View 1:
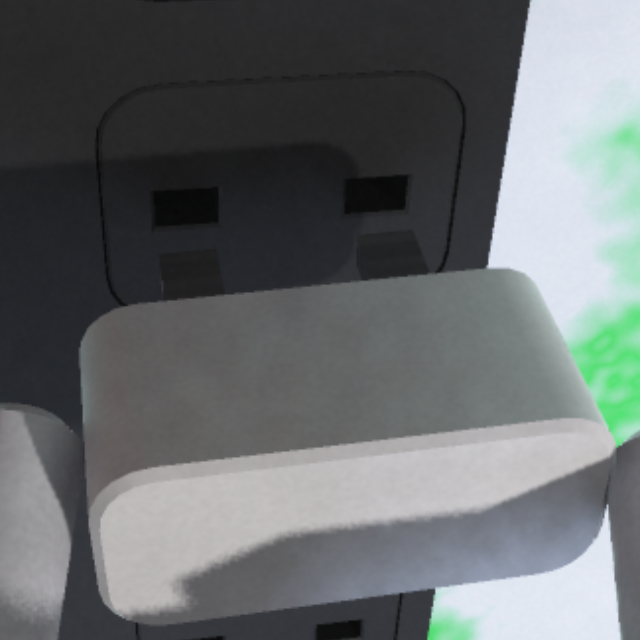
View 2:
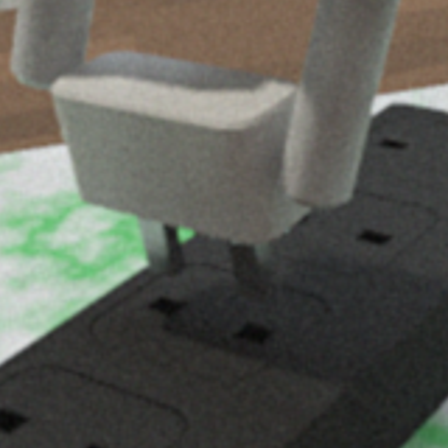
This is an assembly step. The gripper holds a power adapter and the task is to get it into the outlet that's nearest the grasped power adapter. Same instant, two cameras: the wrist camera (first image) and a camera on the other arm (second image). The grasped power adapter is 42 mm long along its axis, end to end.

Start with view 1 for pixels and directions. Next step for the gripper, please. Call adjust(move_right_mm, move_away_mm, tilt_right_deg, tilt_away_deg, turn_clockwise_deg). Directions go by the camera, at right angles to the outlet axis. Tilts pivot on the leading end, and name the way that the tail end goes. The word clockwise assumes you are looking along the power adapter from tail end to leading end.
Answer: adjust(1.0, -1.5, -1, 2, 2)
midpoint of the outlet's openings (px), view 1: [282, 202]
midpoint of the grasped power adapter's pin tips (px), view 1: [286, 253]
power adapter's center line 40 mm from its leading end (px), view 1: [357, 518]
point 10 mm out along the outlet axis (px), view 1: [296, 256]
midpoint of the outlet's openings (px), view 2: [209, 318]
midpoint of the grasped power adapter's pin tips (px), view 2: [211, 283]
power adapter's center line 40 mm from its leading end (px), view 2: [174, 92]
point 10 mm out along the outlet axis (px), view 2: [201, 274]
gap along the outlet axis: 7.2 mm
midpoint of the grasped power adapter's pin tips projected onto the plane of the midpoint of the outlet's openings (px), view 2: [217, 314]
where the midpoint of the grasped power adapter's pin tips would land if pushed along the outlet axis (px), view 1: [277, 215]
